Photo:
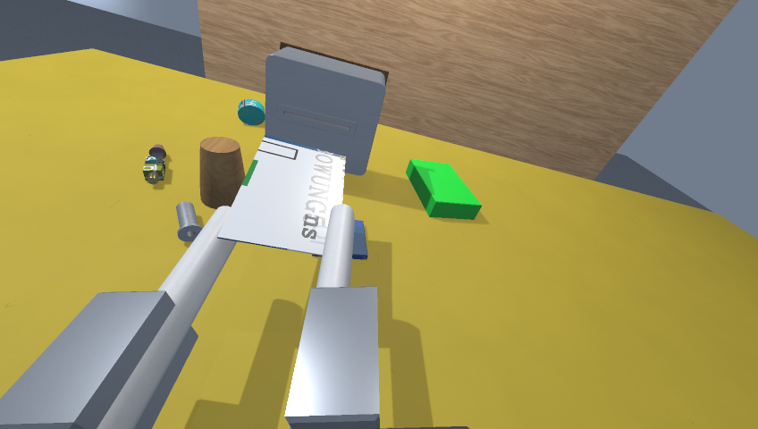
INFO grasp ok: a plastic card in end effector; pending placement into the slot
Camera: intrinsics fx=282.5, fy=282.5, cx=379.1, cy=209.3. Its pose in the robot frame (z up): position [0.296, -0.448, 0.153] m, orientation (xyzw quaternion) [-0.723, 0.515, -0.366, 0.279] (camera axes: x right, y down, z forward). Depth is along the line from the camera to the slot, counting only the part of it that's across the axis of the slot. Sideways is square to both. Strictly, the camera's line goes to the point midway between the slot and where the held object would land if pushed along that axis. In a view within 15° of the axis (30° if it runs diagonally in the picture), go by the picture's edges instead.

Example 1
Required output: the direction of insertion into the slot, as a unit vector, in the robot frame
[0.98, 0.20, 0.00]

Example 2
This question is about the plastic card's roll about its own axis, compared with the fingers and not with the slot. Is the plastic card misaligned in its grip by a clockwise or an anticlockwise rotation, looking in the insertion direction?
Clockwise

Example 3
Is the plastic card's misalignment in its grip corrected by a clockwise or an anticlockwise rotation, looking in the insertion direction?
Anticlockwise

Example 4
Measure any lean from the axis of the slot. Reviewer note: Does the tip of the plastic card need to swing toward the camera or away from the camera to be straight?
The tip needs to swing 5.8° away from the camera.

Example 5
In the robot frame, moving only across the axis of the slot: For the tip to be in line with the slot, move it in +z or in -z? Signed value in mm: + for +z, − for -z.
-2.9

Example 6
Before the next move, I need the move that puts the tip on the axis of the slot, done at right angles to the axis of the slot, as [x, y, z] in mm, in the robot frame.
[-0.6, 2.9, -2.9]

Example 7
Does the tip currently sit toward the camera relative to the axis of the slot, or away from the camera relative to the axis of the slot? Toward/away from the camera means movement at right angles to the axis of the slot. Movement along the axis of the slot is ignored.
toward

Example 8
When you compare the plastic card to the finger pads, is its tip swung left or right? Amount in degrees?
1.2° left

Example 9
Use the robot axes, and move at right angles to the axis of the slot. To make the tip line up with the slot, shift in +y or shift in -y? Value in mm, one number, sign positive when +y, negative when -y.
2.9

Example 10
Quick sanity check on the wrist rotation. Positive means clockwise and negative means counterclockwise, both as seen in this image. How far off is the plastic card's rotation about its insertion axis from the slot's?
5.7°

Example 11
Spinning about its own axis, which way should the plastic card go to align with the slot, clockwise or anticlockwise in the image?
It should go anticlockwise.

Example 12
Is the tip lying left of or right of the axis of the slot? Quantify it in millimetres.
1.9 mm right

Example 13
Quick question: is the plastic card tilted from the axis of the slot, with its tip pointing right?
no

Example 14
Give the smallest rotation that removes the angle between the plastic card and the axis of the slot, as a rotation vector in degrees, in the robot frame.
[-2, 8, -5]

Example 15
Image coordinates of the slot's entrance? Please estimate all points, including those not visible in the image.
x=317, y=121

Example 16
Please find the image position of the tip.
x=306, y=146

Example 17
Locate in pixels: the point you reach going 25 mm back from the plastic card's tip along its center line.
x=301, y=168

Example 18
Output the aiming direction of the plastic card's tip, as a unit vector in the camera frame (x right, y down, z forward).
[-0.04, -0.71, 0.71]

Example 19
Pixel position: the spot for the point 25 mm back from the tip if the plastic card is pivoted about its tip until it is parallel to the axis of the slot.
x=298, y=163

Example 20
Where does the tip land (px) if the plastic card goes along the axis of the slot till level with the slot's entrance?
x=321, y=118
